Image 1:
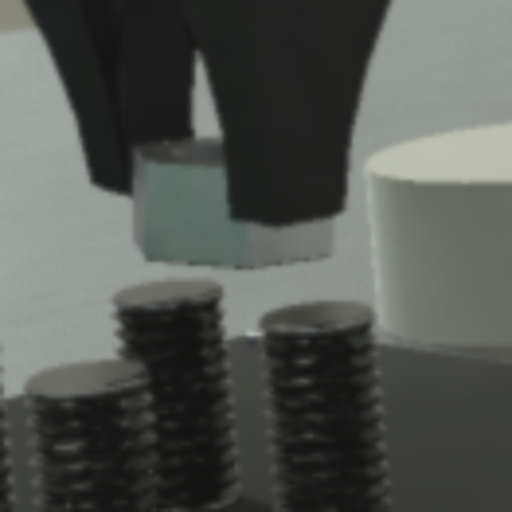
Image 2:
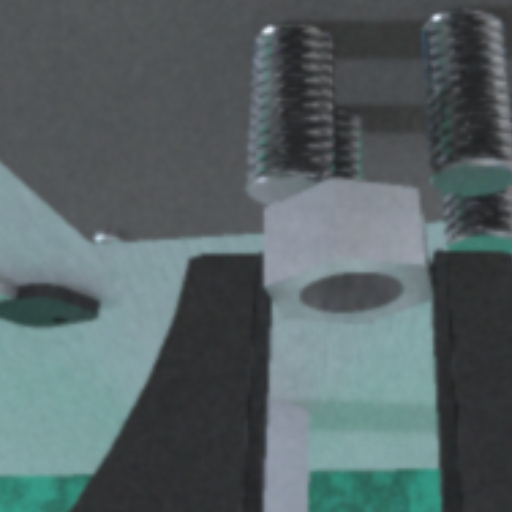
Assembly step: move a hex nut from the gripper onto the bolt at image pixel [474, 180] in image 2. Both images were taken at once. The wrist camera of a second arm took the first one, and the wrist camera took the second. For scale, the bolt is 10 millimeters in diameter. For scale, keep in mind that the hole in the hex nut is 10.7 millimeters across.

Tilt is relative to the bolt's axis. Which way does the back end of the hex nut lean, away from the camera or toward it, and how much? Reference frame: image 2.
Toward the camera, 5.2 degrees.
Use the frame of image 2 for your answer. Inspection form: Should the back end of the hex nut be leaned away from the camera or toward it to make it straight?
The back end should be leaned 5.2° away from the camera.
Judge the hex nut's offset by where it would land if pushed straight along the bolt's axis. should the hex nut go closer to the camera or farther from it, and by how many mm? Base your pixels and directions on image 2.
farther from the camera, 1 mm
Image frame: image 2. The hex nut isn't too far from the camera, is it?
No, it isn't.
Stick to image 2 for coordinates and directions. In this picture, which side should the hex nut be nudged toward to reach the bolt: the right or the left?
It should be nudged toward the right.
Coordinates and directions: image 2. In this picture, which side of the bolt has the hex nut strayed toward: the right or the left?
It has strayed toward the left.
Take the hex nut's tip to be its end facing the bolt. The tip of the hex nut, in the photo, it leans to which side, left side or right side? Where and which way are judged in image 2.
left
